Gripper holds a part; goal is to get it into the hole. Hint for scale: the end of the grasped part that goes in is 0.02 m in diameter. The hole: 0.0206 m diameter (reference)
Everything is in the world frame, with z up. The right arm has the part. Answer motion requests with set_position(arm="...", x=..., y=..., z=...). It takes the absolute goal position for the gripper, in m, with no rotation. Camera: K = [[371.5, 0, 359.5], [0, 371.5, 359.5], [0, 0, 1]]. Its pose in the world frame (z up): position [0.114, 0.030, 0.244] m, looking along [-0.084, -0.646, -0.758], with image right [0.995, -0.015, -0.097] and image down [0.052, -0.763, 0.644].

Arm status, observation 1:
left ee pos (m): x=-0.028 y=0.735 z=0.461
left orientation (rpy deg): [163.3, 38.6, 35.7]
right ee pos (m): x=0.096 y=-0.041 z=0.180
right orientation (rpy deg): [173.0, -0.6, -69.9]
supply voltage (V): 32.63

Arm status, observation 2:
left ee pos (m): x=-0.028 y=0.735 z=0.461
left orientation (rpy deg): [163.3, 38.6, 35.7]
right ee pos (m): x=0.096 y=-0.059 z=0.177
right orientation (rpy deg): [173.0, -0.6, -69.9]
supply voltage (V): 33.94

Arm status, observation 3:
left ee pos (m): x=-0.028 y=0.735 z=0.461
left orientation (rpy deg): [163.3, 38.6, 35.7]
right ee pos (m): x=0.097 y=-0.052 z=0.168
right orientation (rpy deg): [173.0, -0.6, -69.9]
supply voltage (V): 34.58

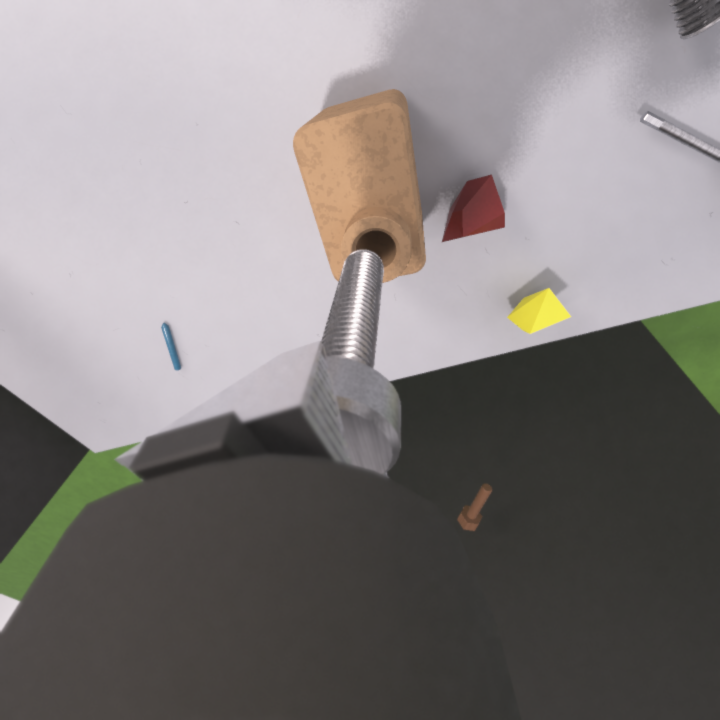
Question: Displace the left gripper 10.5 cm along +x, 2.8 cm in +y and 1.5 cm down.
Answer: set_position(arm="left", x=0.077, y=0.763, z=0.446)

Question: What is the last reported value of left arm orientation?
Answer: [163.3, 38.6, 35.7]

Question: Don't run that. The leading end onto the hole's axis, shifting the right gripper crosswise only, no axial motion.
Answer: set_position(arm="right", x=0.102, y=-0.050, z=0.168)
